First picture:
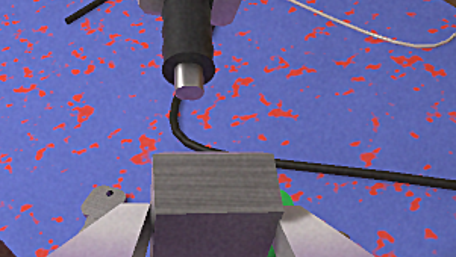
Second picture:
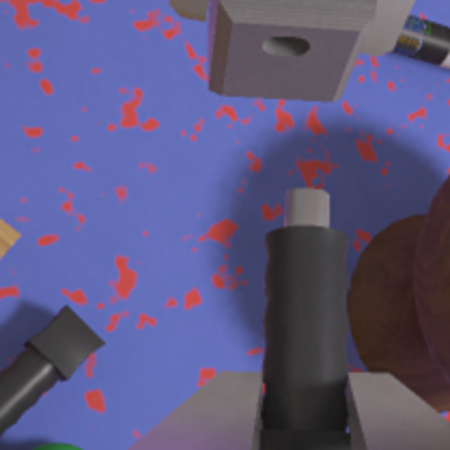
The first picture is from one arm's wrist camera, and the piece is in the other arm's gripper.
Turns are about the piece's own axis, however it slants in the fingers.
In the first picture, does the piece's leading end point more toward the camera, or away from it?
Toward

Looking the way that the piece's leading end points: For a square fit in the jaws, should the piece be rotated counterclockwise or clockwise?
Counterclockwise
